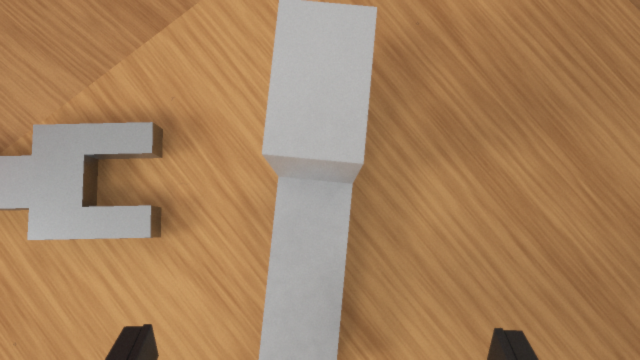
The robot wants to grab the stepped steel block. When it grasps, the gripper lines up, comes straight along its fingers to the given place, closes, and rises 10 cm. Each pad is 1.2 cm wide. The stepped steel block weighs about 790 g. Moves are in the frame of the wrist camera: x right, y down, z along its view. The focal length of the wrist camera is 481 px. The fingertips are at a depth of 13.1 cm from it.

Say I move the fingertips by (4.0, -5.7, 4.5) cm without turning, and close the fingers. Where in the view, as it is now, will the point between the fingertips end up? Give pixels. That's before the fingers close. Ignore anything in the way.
(430, 144)

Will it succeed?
No.

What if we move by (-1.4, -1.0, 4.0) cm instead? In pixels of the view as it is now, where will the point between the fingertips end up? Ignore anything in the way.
(282, 276)
